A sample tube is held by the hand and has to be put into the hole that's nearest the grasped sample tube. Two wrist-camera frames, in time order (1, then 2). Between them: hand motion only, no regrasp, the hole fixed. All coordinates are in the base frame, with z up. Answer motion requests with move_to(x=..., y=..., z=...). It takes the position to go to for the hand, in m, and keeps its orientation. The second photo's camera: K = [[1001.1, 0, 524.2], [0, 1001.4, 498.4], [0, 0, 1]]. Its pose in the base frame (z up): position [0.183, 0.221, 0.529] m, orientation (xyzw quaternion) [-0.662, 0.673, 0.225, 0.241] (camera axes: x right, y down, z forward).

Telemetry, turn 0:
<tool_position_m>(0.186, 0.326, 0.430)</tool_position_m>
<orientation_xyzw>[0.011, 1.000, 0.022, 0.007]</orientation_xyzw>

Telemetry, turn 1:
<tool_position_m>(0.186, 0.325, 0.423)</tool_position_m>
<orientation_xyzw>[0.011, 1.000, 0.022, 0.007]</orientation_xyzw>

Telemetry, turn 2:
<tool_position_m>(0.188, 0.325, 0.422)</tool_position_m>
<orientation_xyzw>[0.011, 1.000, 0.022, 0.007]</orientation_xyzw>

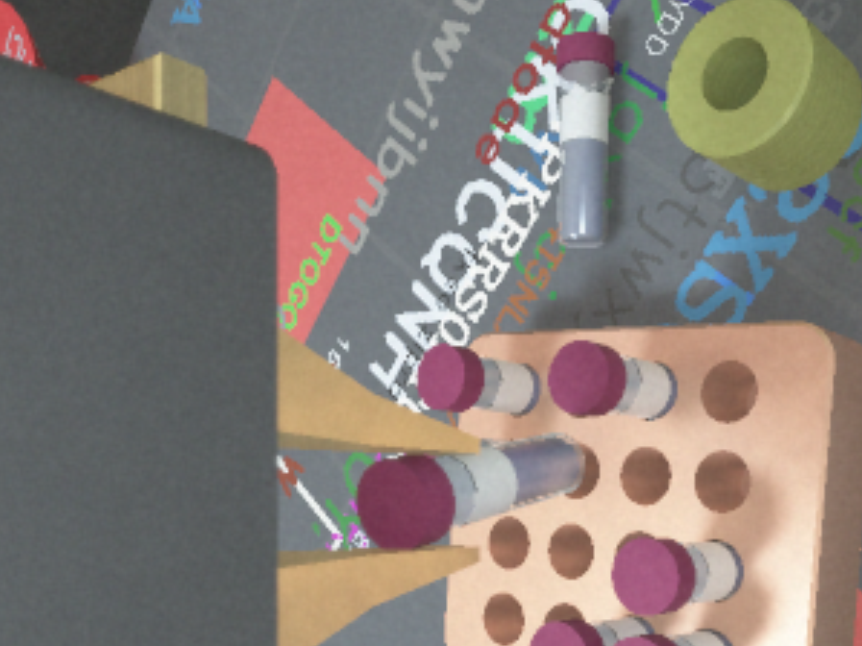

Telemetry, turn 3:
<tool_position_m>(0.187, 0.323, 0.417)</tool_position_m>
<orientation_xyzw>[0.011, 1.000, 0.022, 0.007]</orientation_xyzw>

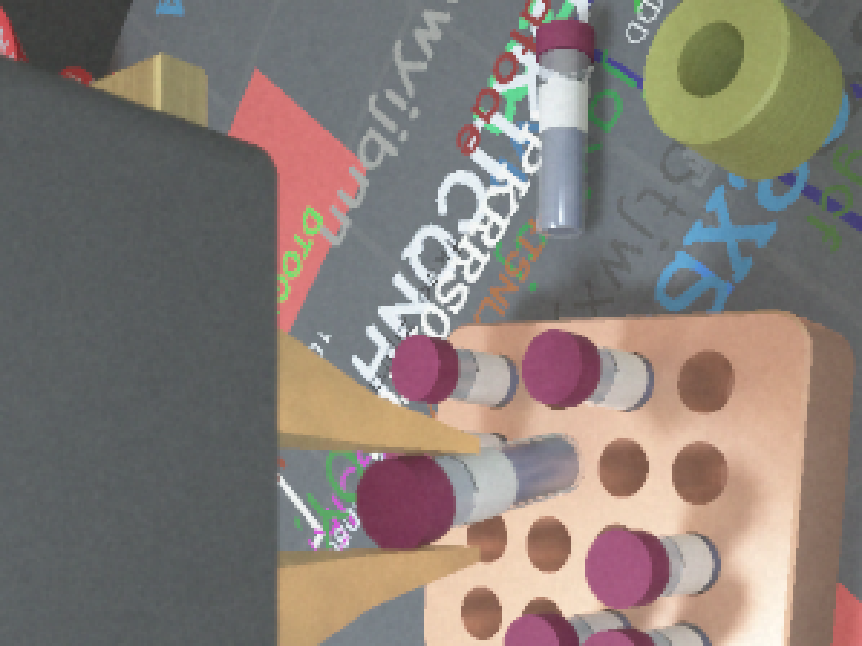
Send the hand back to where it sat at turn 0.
move_to(x=0.186, y=0.326, z=0.430)

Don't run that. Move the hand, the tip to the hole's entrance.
move_to(x=0.187, y=0.326, z=0.393)

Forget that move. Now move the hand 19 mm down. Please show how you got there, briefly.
Now at (0.187, 0.323, 0.417)
Move by (0.000, 0.000, -0.019)
x: 0.187 + 0.000 = 0.187
y: 0.323 + 0.000 = 0.323
z: 0.417 - 0.019 = 0.398
Answer: move_to(x=0.187, y=0.323, z=0.398)
